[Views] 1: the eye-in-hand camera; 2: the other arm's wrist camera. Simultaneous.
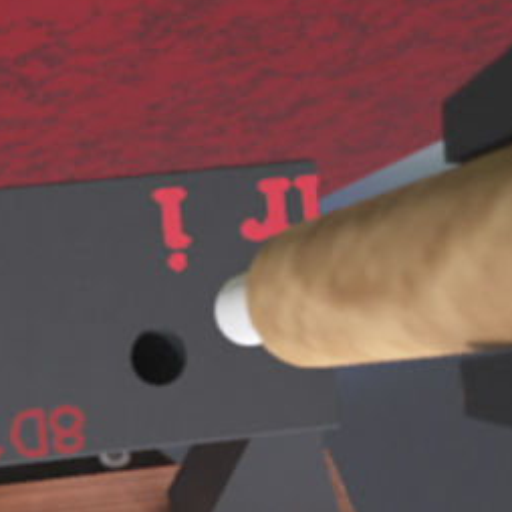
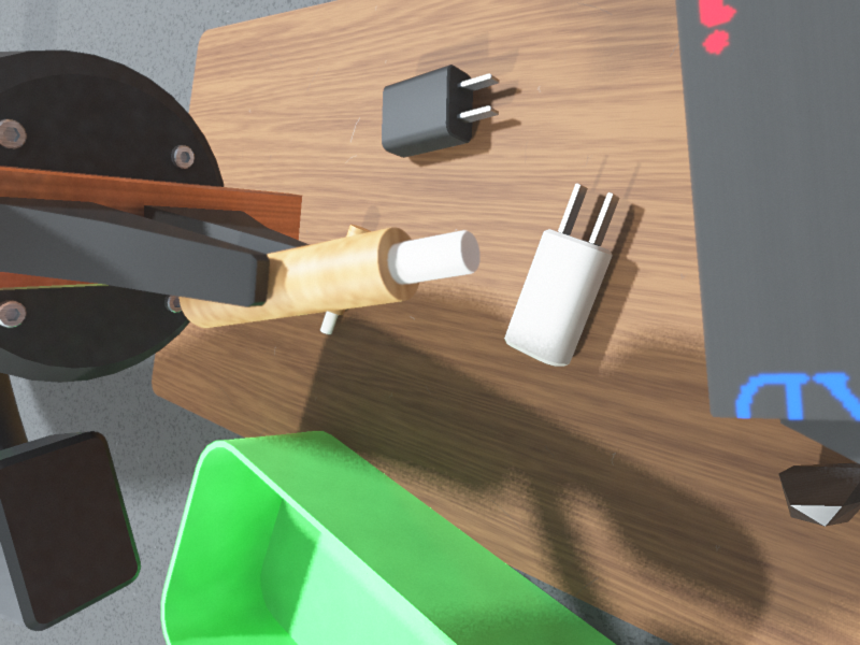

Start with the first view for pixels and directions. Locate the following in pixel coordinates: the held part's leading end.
[248, 308]
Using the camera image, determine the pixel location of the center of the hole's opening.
[158, 356]
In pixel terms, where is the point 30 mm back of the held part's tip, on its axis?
[478, 257]
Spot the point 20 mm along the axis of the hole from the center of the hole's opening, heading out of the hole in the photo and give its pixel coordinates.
[242, 330]
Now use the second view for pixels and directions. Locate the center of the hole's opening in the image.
[712, 175]
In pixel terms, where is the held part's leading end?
[470, 251]
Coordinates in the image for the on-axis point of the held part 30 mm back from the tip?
[300, 281]
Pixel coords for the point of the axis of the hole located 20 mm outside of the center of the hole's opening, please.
[532, 208]
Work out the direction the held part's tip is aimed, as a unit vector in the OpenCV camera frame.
[0.84, -0.10, -0.53]
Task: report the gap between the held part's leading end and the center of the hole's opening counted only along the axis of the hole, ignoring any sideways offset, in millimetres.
30 mm
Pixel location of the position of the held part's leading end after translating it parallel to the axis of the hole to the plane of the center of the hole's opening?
[716, 215]
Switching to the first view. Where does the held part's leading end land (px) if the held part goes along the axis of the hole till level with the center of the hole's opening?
[121, 353]
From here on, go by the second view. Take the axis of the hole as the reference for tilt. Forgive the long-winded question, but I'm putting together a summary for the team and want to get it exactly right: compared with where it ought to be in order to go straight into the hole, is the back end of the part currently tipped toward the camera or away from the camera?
Toward
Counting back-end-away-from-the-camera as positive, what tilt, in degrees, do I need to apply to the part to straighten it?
3 degrees
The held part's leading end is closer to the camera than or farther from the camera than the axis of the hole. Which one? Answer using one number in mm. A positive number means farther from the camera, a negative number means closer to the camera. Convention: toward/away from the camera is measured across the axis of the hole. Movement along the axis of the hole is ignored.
0
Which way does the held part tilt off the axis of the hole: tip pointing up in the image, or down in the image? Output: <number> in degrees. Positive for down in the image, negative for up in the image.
-1
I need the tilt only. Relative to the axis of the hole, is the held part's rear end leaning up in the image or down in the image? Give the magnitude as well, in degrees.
Down, 1°
